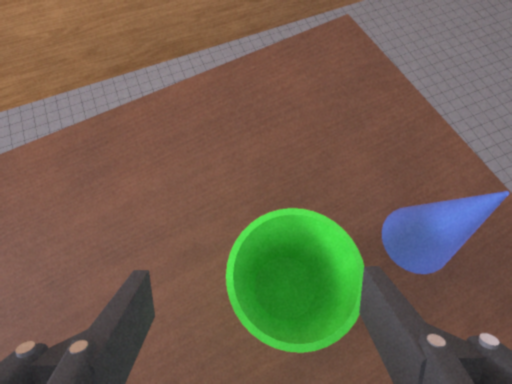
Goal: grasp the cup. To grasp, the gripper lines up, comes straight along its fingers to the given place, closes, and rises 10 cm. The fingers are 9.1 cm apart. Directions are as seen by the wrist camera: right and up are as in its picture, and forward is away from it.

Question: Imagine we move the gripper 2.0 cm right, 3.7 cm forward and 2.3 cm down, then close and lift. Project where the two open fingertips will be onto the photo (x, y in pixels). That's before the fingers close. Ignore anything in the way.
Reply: (210, 313) and (374, 310)

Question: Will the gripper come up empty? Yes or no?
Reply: No

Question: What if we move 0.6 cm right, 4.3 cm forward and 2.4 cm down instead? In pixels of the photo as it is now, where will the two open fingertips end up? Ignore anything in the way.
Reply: (187, 311) and (346, 308)

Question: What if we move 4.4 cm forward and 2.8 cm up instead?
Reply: (177, 220) and (335, 218)

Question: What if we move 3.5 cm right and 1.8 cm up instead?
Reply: (232, 252) and (441, 248)

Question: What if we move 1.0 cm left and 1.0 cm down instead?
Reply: (129, 317) and (338, 313)

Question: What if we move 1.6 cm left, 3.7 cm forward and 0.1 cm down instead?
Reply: (146, 273) and (310, 271)

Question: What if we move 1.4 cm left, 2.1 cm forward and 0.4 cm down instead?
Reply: (137, 287) and (318, 284)

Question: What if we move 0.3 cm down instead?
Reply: (152, 300) and (361, 296)
